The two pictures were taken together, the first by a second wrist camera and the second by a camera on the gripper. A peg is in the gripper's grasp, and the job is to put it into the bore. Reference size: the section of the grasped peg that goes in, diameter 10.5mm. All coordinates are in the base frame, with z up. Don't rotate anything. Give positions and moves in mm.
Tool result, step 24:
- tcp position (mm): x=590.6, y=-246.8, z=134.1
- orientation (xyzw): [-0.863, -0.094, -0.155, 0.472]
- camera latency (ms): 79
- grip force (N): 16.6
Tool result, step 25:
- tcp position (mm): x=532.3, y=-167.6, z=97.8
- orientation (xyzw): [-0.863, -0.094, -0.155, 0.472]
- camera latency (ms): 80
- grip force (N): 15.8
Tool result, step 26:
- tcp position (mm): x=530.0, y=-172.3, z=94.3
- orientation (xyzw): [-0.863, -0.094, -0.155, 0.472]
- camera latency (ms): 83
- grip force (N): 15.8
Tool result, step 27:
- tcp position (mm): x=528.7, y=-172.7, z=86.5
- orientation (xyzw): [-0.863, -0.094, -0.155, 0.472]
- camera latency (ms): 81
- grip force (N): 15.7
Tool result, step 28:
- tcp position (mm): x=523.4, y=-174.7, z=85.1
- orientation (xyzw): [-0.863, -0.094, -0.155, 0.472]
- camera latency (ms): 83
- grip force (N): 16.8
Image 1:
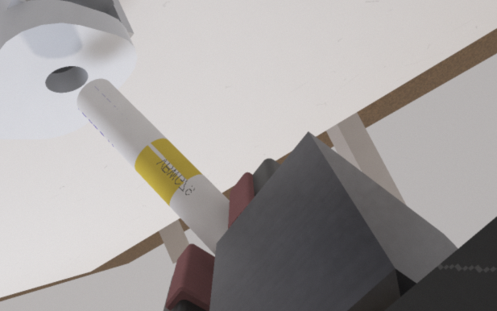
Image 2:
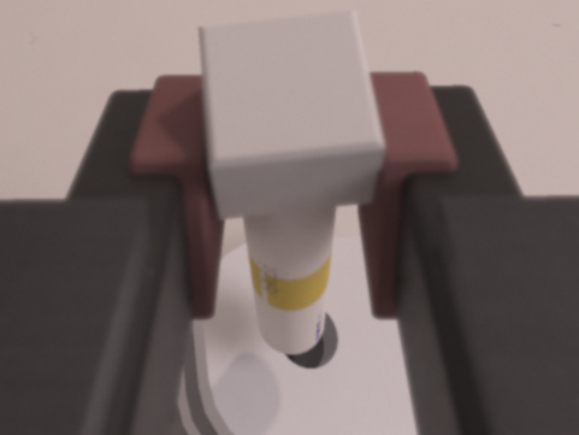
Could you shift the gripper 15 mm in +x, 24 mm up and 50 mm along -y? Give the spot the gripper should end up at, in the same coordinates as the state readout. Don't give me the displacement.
x=538.4, y=-224.7, z=109.1

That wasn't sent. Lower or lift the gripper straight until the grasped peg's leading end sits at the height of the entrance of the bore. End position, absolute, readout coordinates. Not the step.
x=523.4, y=-174.7, z=75.1

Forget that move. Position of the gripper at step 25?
x=532.3, y=-167.6, z=97.8

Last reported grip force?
16.8 N
